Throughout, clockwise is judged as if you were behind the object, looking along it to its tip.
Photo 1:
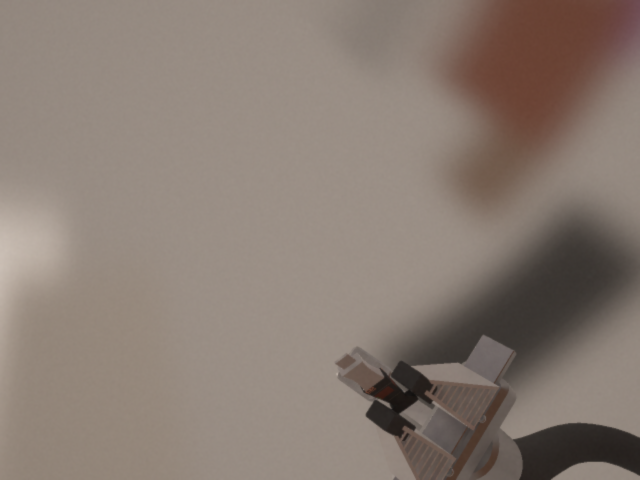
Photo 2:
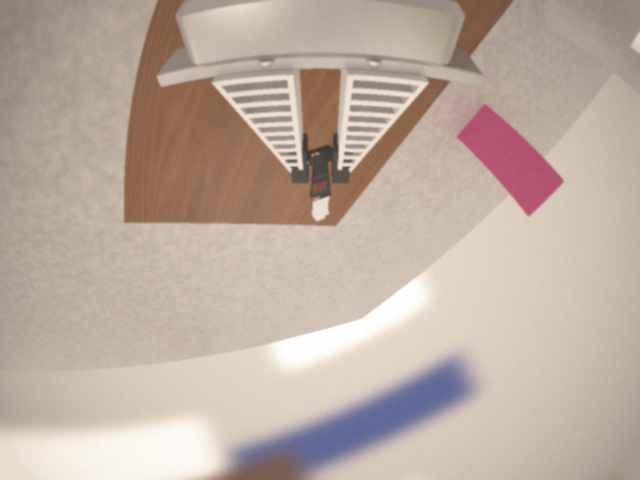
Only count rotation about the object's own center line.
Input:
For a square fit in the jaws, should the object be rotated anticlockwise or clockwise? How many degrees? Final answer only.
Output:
clockwise, 23 deg
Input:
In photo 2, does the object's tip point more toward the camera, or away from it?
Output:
away
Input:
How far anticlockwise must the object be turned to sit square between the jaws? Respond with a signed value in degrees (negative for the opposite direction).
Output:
-23
